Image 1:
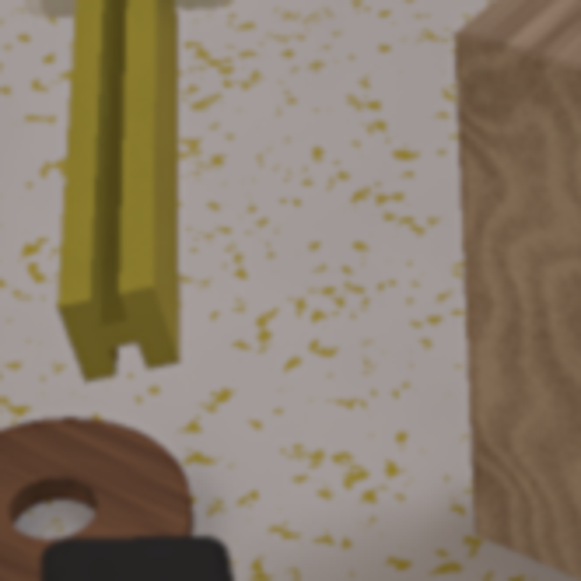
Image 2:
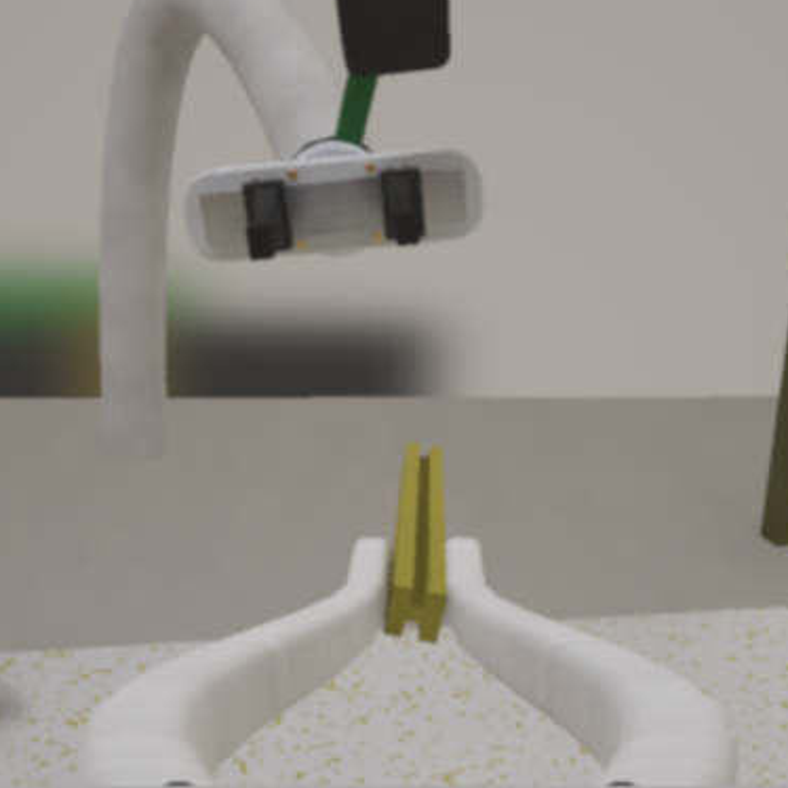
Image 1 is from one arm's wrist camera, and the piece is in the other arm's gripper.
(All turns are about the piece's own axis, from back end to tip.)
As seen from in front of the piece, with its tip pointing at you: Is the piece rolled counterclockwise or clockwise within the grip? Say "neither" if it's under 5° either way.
counterclockwise
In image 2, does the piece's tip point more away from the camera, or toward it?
away
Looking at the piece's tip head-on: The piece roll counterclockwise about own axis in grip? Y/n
yes
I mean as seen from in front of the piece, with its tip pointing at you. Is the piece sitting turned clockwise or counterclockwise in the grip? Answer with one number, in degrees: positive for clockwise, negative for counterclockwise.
-12
